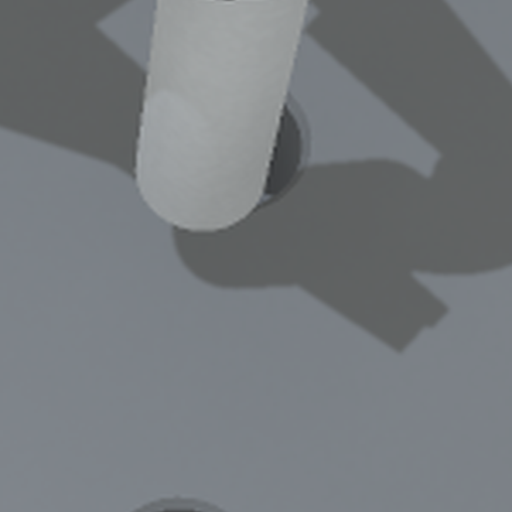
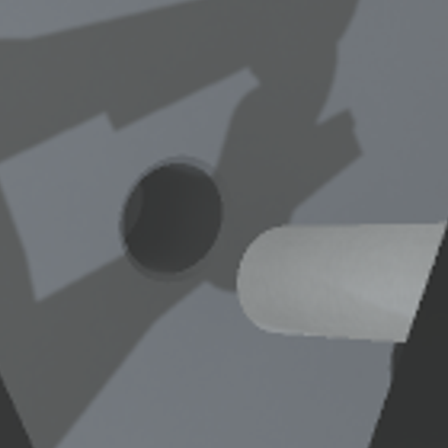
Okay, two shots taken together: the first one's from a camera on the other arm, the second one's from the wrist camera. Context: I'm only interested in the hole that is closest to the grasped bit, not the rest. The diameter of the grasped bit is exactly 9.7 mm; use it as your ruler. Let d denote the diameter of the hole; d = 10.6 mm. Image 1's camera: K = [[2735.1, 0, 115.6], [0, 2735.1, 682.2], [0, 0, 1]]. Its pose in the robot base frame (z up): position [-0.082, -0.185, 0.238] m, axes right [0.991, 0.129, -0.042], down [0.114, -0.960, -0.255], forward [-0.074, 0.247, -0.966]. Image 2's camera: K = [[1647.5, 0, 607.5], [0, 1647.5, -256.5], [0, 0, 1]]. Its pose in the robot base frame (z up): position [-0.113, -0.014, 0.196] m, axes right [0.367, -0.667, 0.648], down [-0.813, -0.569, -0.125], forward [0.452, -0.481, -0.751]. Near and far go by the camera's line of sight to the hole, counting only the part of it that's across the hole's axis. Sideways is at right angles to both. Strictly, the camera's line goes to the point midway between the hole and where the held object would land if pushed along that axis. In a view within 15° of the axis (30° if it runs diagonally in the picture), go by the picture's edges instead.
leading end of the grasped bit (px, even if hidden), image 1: (199, 177)
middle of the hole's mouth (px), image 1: (234, 142)
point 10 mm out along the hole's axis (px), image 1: (234, 82)
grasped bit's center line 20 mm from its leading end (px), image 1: (224, 40)
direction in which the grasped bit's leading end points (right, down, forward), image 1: [-0.05, 0.28, 0.96]
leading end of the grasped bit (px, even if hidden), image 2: (277, 279)
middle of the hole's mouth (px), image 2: (177, 218)
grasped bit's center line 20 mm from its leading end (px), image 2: (394, 282)
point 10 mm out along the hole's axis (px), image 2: (225, 228)
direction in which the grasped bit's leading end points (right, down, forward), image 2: [-0.65, 0.22, 0.72]
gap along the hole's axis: 9.6 mm
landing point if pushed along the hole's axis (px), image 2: (229, 267)
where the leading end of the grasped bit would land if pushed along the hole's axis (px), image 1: (201, 230)
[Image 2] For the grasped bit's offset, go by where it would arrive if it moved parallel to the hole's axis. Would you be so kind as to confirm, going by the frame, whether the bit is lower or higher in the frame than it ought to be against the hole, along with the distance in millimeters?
Lower, 3.4 mm
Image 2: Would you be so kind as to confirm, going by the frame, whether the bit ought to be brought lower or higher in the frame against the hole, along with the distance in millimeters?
Higher, 3.4 mm
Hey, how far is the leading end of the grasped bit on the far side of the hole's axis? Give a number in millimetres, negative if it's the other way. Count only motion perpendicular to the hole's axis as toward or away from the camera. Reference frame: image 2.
7.1
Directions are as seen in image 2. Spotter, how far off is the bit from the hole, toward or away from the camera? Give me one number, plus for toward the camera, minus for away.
-7.1 mm
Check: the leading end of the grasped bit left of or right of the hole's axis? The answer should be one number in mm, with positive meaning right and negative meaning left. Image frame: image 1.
-2.7
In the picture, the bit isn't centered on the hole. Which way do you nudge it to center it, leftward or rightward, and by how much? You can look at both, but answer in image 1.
Rightward, 2.7 mm
